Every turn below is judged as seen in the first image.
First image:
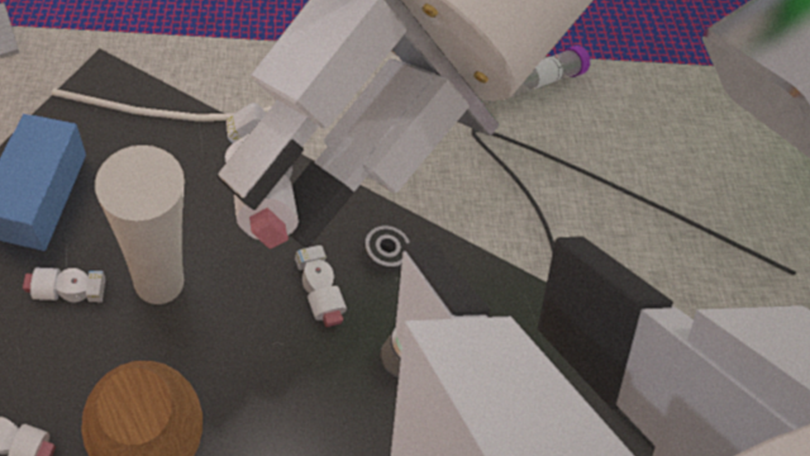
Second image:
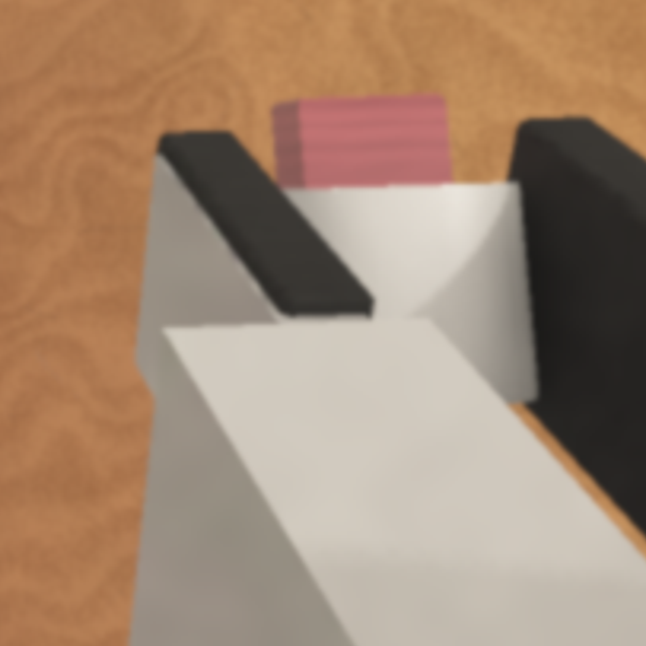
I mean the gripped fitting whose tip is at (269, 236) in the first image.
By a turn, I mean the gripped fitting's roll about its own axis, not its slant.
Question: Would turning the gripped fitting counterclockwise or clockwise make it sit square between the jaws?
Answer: counterclockwise
